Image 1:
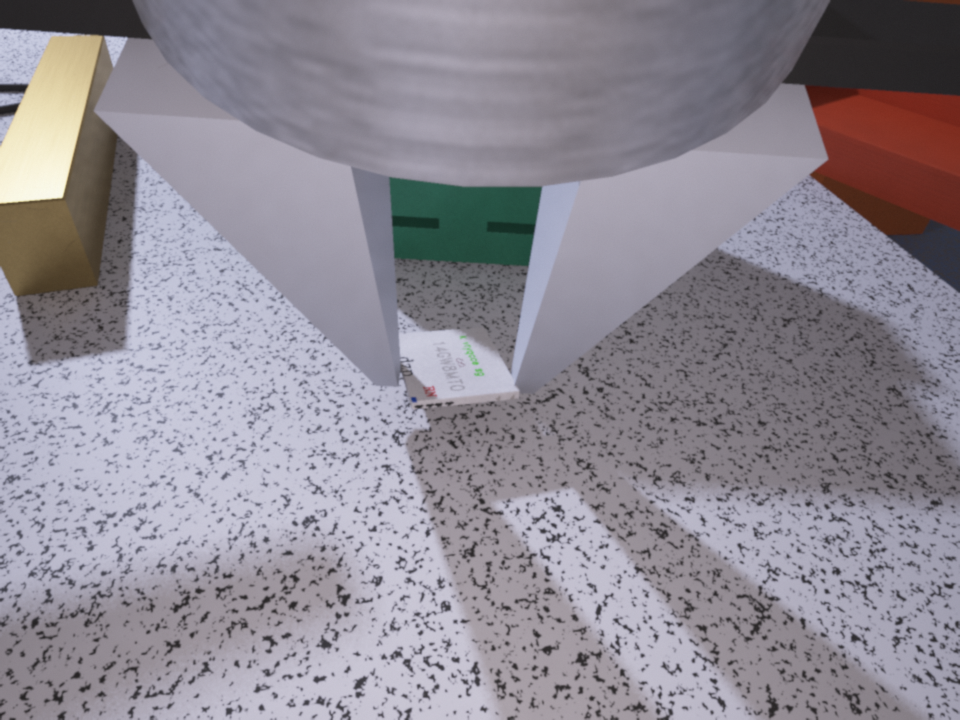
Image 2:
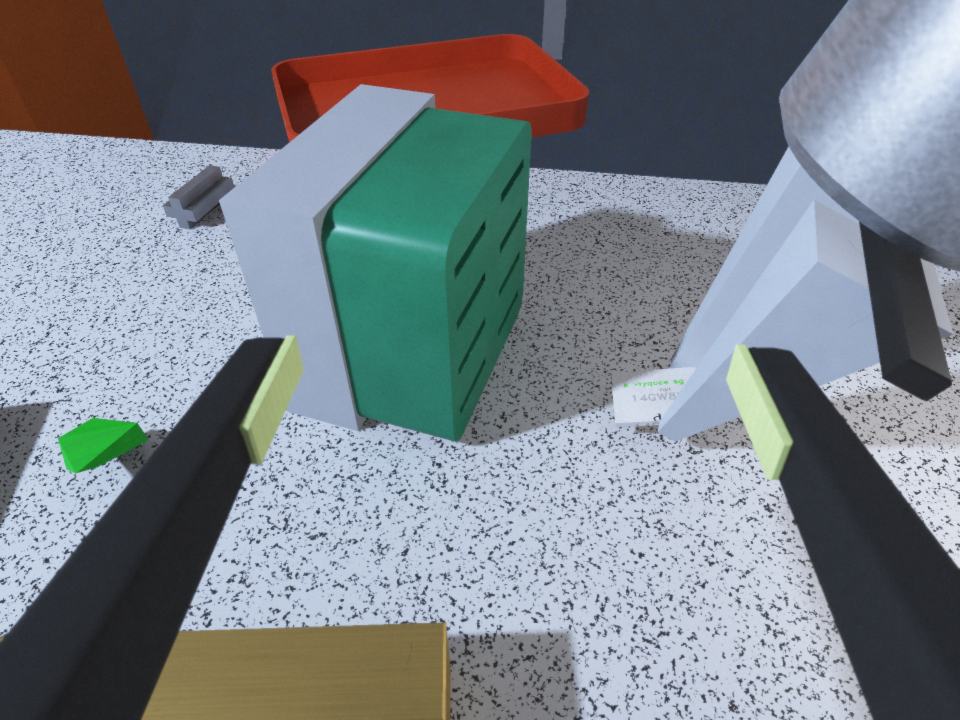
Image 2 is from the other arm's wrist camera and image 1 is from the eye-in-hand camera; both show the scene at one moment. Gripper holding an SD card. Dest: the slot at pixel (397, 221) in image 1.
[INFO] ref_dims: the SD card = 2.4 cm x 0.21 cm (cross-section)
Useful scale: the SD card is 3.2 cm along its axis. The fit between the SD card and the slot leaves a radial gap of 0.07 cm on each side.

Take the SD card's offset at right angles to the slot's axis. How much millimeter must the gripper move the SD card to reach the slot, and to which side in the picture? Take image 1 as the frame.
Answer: 16 mm to the left

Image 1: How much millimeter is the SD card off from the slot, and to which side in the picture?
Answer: 16 mm to the right

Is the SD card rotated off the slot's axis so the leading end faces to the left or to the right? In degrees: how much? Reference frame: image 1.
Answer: 12 deg left

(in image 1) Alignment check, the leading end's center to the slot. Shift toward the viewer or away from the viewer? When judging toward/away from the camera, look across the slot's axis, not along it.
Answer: toward

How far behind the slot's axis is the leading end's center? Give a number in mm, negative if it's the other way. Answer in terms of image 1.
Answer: 5

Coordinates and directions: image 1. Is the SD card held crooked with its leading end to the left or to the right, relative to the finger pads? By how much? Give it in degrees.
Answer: 14 deg left

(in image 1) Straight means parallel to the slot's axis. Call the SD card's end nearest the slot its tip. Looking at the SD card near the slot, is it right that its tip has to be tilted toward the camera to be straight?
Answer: Yes

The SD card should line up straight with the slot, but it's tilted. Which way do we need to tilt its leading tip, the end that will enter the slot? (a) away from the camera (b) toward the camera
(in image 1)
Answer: b

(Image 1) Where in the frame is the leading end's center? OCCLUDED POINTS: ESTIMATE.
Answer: (438, 333)

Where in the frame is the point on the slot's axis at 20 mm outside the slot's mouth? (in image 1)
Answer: (389, 255)

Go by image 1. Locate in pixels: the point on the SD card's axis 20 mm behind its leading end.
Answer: (455, 372)

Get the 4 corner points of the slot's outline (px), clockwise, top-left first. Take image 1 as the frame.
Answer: (354, 213), (439, 218), (438, 229), (355, 224)

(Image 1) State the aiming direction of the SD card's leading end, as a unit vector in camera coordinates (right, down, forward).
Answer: [-0.25, -0.49, 0.84]

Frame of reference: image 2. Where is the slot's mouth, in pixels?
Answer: (473, 385)

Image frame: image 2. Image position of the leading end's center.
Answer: (613, 399)

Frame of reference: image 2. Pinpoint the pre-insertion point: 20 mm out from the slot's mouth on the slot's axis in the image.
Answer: (530, 399)

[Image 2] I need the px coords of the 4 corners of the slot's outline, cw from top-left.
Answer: (485, 356), (485, 364), (460, 415), (460, 408)

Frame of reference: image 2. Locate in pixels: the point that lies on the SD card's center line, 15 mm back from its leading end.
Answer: (657, 396)

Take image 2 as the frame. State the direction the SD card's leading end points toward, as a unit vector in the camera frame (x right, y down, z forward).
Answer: [-0.98, 0.08, 0.19]

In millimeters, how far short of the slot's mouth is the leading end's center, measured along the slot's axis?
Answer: 46 mm

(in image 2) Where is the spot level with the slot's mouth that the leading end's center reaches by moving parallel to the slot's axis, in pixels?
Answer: (487, 369)

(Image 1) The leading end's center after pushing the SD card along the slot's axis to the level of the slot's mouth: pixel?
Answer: (446, 244)

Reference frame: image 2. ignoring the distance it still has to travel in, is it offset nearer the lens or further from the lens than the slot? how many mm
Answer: further from the lens, 15 mm

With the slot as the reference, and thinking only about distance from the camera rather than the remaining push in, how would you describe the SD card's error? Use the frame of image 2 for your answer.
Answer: Further from the camera than the target
